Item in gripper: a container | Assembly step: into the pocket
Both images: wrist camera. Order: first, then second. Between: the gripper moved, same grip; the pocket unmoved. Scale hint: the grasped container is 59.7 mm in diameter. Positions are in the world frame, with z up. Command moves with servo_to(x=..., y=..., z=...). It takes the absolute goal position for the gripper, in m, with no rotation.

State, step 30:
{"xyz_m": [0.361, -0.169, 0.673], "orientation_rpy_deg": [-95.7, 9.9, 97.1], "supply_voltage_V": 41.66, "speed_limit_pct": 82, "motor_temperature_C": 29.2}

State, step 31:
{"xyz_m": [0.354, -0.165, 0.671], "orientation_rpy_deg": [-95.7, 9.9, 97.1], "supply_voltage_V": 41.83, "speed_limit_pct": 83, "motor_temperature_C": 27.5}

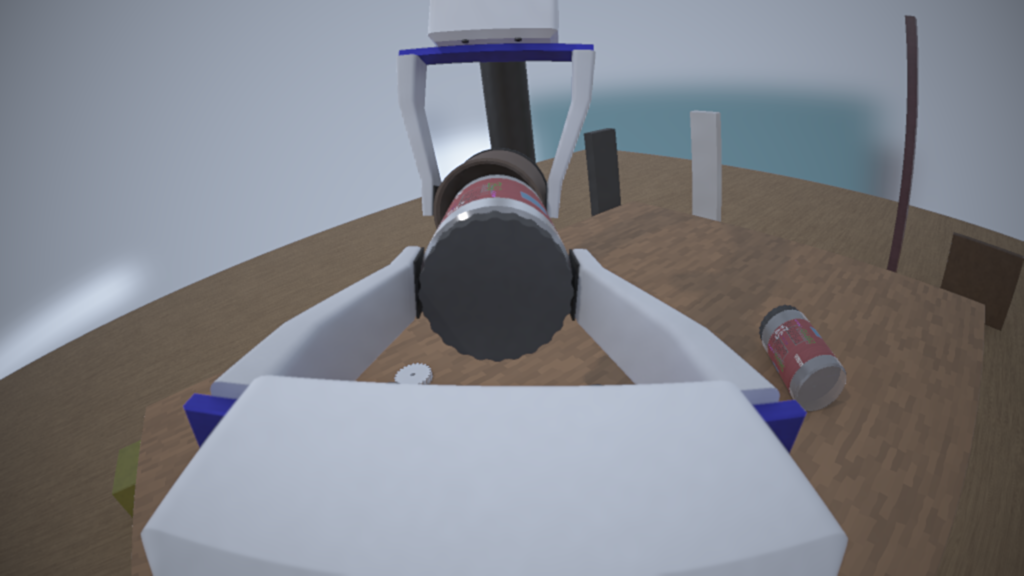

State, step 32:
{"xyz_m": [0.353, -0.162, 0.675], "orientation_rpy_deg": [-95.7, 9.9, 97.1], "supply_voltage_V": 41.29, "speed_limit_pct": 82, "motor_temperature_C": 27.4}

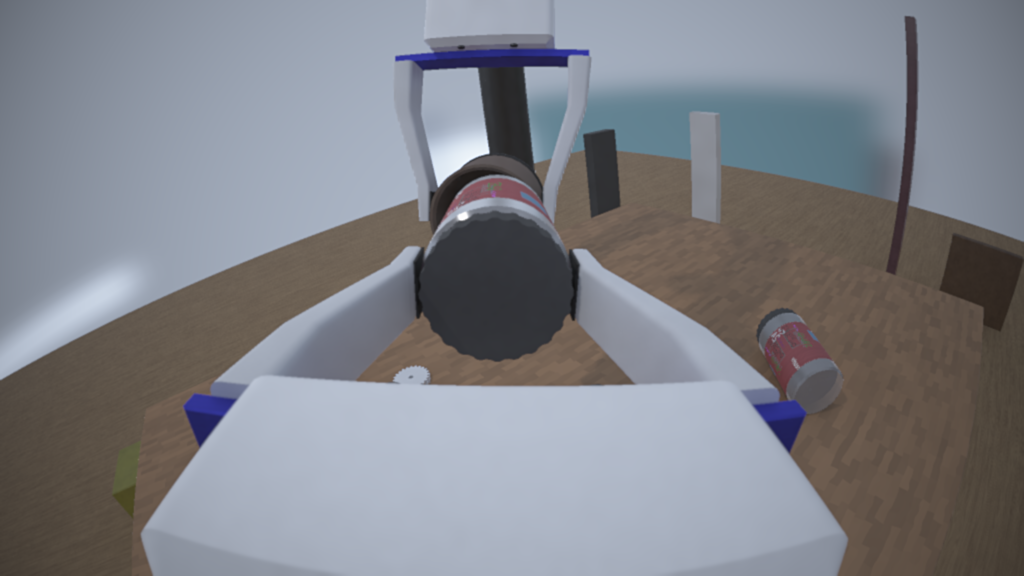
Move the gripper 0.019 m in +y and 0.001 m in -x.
servo_to(x=0.352, y=-0.143, z=0.675)
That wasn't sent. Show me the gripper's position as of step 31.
[0.354, -0.165, 0.671]
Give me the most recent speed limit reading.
82%
